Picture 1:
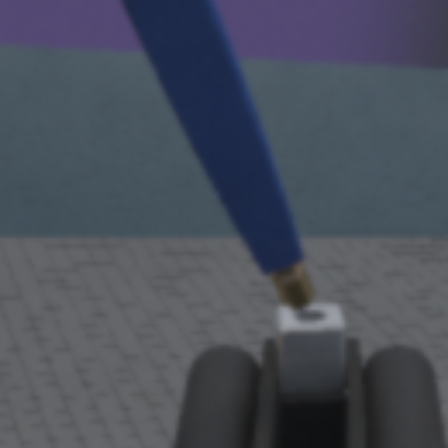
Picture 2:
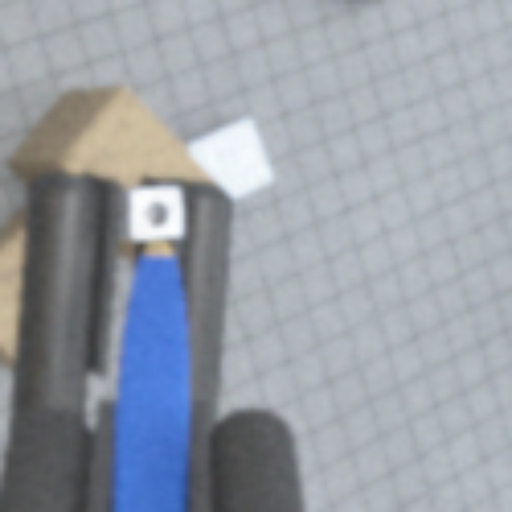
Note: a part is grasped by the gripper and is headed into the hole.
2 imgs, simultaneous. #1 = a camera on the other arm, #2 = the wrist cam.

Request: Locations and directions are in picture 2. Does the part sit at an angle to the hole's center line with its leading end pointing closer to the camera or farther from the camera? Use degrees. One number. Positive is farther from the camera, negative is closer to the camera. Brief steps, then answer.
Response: Leading end at [157, 251]
50 mm back along its center line: [151, 455]
If it were straight, that would be at [326, 272]
The difference has a component of 136.7 px closer to the camera
At about 9.78 px/mm, that's 136.7 / 9.78 = 14.0 mm
Its rear end leans asin(14.0 / 50) = 16° that way, so its leading end points farther from the camera
So: 16
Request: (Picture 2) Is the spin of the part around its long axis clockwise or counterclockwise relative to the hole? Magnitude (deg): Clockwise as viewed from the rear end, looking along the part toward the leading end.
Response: Unclear from this view: somewhere between 16 deg clockwise and 18 deg counterclockwise. I'd look again from closer, or from another side.
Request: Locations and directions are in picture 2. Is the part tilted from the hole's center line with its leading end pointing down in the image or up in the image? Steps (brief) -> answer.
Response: Leading end at [157, 251]
50 mm back along its center line: [151, 455]
If it were straight, that would be at [326, 272]
The difference has a component of 198.8 px down in the image
At about 10.89 px/mm, that's 198.8 / 10.89 = 18.3 mm
Its rear end leans asin(18.3 / 50) = 21° that way, so its leading end points up in the image
So: up
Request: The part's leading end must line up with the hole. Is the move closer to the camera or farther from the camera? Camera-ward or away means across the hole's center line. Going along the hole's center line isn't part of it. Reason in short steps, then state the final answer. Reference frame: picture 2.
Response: Picture 2: leading end at [157, 251], hole at [157, 213]
Picture 1: leading end at [300, 300], hole at [310, 315]
Let g be the gap along the axis, d the offset away from picture 2's camera, and s the offset downward in picture 2
s ≈ 4.6 mm
In picture 2 it looks 0.3 mm out along the axis: 0.32 g + 0.95 d - 0.03 s = 0.3
In picture 1 it looks 1.5 mm out along the axis: 0.93 g - 0.02 d - 0.37 s = 1.5
Solving: g = 3.4 mm, d = -0.7 mm
So: farther
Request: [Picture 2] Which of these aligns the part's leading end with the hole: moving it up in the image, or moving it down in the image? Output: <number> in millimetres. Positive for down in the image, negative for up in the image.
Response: -4.6
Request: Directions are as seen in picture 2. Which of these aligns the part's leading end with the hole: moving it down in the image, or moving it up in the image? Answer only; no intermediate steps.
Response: up
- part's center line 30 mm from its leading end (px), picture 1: [196, 60]
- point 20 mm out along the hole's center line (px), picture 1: [308, 128]
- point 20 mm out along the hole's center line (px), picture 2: [213, 217]
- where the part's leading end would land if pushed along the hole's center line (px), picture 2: [148, 250]
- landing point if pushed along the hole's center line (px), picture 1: [300, 332]
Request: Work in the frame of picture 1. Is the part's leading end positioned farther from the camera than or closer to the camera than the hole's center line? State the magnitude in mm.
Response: closer, 4.6 mm
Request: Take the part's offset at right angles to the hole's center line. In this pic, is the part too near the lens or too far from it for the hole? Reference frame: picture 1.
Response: Too near
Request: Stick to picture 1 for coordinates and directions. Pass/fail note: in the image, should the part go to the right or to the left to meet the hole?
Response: To the right
